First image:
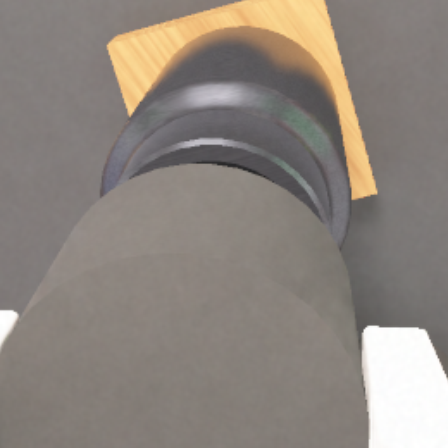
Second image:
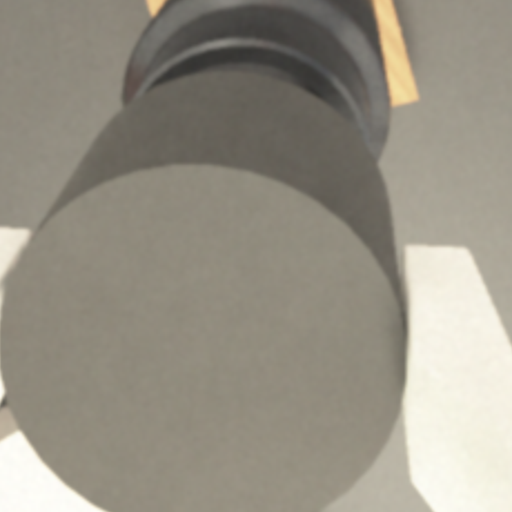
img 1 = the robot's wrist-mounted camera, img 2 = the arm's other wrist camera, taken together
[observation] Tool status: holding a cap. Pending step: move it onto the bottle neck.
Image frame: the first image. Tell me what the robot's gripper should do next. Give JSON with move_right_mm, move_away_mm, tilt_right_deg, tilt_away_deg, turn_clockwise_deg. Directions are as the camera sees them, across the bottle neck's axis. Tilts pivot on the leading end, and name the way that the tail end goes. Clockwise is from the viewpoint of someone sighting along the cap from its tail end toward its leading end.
{"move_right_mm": 0.1, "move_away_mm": 0.5, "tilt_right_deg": 0, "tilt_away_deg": 0, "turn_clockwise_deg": 0}
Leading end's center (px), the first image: (202, 306)
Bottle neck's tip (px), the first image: (213, 254)
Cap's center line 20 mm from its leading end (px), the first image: (186, 380)
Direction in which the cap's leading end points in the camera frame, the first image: [0.04, -0.19, 0.98]
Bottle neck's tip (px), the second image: (243, 163)
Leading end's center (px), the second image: (231, 224)
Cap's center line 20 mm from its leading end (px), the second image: (213, 302)
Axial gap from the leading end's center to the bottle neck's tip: 20 mm
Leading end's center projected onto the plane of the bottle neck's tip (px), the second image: (243, 166)
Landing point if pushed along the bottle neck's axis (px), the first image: (213, 252)
